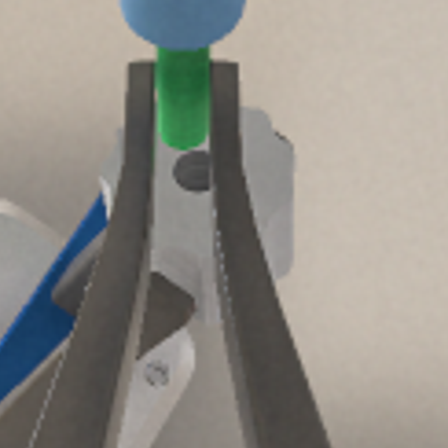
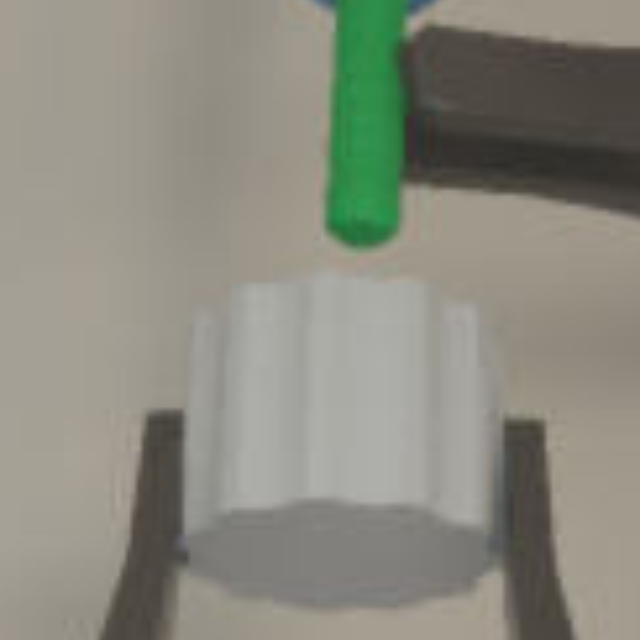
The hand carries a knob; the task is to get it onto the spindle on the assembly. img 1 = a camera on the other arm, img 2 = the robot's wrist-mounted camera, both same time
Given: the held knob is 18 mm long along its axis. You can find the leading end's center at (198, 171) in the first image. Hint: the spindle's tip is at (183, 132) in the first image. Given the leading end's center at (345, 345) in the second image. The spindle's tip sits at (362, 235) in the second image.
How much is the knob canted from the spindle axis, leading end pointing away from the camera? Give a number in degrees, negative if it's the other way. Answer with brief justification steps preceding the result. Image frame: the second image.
If it were straight, the knob would be seen about 60° from end-on
It's seen about 64° from end-on
Its rear end leans 64 - 60 = 4° farther from the camera, so its leading end points closer to the camera
=> -4
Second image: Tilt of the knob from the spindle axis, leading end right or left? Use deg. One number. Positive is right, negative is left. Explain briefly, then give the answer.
Leading end at (345, 345)
10 mm back along its center line: (342, 460)
If it were straight, that would be at (340, 457)
The difference has a component of 2.4 px right
At about 12.81 px/mm, that's 2.4 / 12.81 = 0.2 mm
Its rear end leans asin(0.2 / 10) = 1° that way, so its leading end points left
=> -1
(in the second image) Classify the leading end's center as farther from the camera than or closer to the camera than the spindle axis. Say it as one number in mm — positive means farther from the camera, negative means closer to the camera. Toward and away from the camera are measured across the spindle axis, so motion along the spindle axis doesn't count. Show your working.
The second image: leading end at (345, 345), spindle at (362, 235)
The first image: leading end at (198, 171), spindle at (183, 132)
Let g be the gap along the axis, d the offset away from the second image's camera, and s the offset to the right in the second image
s ≈ -1.0 mm
In the second image it looks 8.8 mm out along the axis: 0.84 g + 0.54 d = 8.8
In the first image it looks 1.8 mm across the axis (right is positive): 0.88 d - 0.48 s = 1.8
Solving: g = 9.5 mm, d = 1.5 mm
=> 1.5
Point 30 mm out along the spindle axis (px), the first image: (184, 246)
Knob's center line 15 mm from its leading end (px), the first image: (203, 231)
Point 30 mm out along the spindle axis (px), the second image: (348, 572)
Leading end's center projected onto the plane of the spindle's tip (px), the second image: (349, 244)
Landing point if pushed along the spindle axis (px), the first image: (198, 131)
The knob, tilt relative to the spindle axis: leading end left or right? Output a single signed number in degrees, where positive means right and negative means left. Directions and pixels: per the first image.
-3
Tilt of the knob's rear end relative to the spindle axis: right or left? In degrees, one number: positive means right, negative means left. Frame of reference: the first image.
3
